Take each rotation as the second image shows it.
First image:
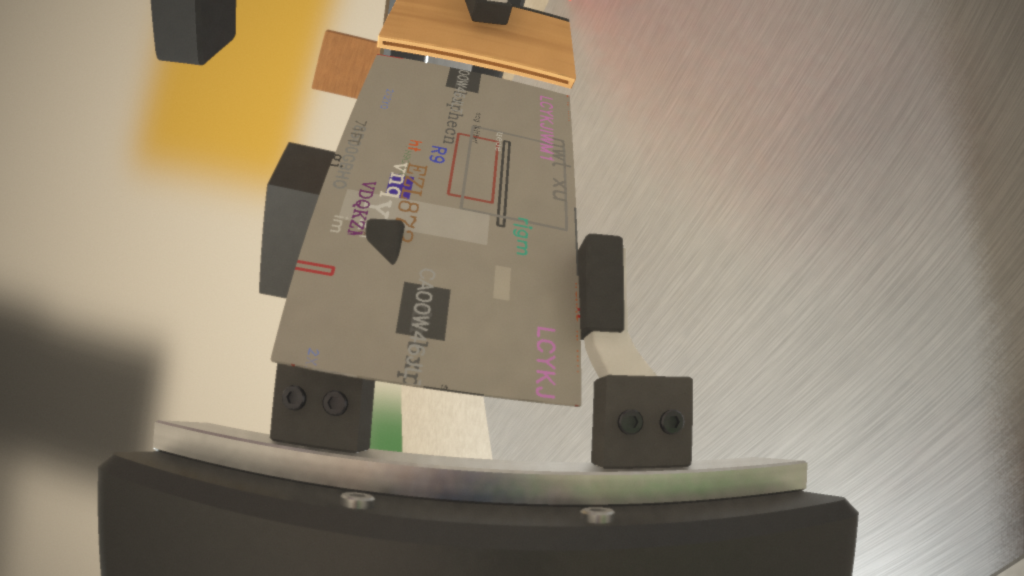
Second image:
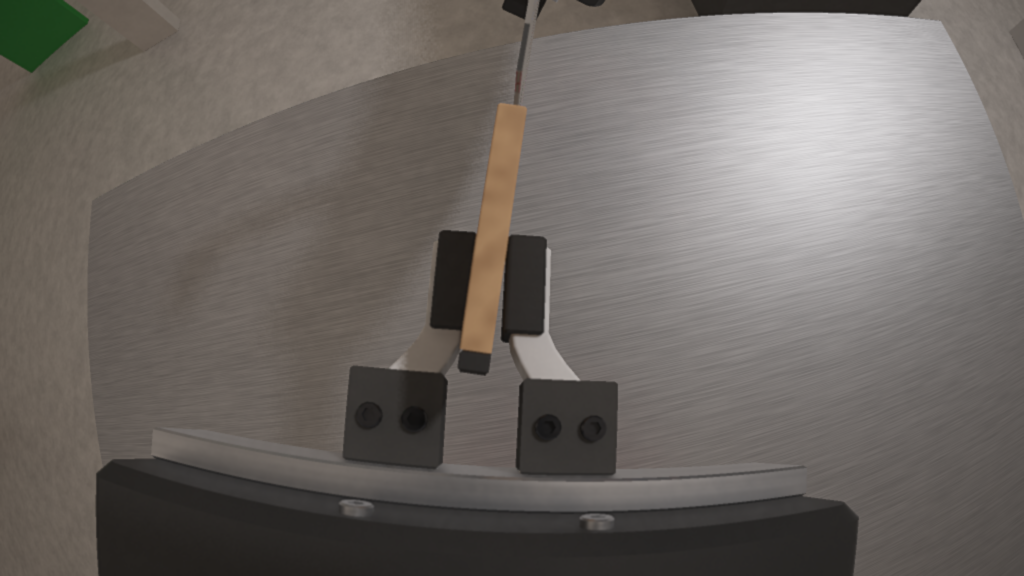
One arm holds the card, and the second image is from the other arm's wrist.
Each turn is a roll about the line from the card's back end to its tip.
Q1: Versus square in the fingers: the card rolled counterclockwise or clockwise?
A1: counterclockwise
